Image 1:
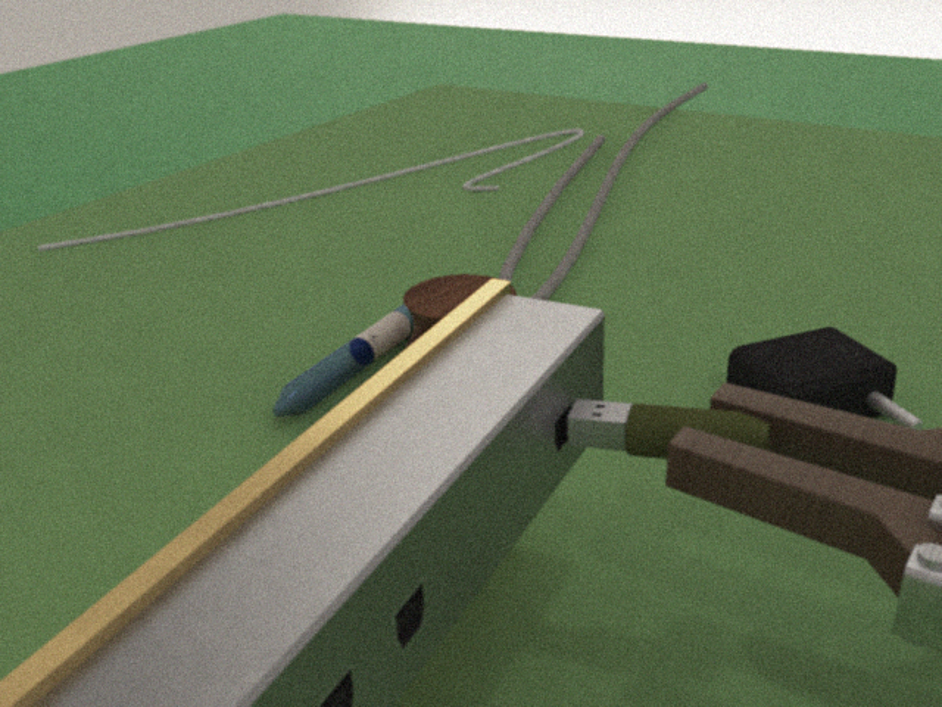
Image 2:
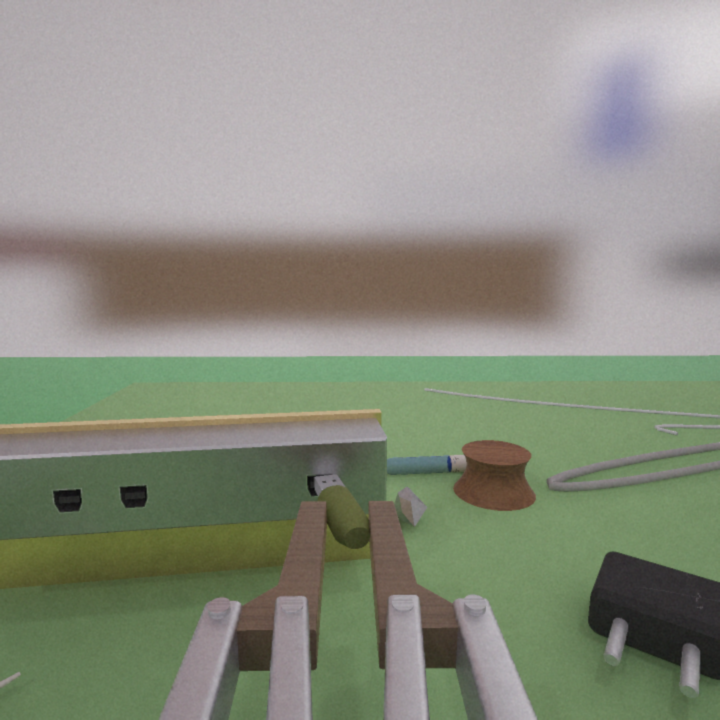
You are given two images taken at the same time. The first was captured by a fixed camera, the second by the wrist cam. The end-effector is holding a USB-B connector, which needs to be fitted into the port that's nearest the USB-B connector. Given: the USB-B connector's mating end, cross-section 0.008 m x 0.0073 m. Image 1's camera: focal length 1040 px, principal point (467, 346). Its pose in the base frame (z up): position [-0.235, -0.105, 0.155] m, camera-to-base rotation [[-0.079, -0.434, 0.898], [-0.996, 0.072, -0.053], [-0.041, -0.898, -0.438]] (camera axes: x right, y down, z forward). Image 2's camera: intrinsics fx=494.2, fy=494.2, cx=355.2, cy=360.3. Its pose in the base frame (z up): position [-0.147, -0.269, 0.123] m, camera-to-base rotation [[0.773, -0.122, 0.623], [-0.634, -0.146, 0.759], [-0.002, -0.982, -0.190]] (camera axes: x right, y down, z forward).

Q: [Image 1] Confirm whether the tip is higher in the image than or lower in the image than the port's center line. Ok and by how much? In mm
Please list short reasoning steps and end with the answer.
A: Tip at (571, 423), port at (563, 429)
Gap along the axis ≈ 1.1 mm
Pushed straight in, it lands at (567, 422)
Its miss has a component of 7.5 px up in the image
Scale that way ≈ 4.88 px/mm
Offset = 7.5 / 4.88 = 1.5 mm
Answer: higher, 1.5 mm
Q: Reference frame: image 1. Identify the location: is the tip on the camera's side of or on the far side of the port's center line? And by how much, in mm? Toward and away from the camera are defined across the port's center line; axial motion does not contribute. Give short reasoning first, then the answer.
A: Image 1: tip at (571, 423), port at (563, 429)
Image 2: tip at (325, 485), port at (319, 485)
Let g be the gap along the axis, d the offset away from image 1's camera, and s the offset downward in image 1
s ≈ -1.5 mm
In image 1 it looks 1.5 mm out along the axis: 0.94 g + 0.33 d = 1.5
In image 2 it looks 2.2 mm across the axis (right is positive): 0.77 d - 0.64 s = 2.2
Solving: g = 1.0 mm, d = 1.6 mm
Answer: far side, 1.6 mm
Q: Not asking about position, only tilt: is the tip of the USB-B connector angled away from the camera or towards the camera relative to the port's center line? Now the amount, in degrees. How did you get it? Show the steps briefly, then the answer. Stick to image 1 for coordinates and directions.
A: Tip at (571, 423)
30 mm back along its center line: (721, 437)
If it were straight, that would be at (716, 454)
The difference has a component of 3.2 px away from the camera
At about 1.0 px/mm, that's 3.2 / 1.0 = 3.2 mm
Its tail end leans asin(3.2 / 30) = 6° that way, so its tip points towards the camera
Answer: towards, 6°
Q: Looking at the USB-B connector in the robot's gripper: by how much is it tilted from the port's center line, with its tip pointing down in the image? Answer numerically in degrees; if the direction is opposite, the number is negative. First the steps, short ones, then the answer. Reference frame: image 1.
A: Tip at (571, 423)
30 mm back along its center line: (721, 437)
If it were straight, that would be at (716, 454)
The difference has a component of 17.8 px up in the image
At about 5.14 px/mm, that's 17.8 / 5.14 = 3.5 mm
Its tail end leans asin(3.5 / 30) = 7° that way, so its tip points down in the image
Answer: +7
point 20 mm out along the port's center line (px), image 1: (657, 449)
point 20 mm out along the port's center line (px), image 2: (323, 512)
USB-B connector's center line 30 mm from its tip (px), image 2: (348, 523)
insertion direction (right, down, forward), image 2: [-0.14, -0.19, 0.97]
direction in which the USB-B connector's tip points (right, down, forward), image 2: [-0.29, -0.14, 0.95]
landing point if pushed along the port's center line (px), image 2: (325, 483)
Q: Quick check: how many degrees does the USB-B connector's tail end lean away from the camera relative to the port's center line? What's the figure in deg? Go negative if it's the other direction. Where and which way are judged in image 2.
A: -1
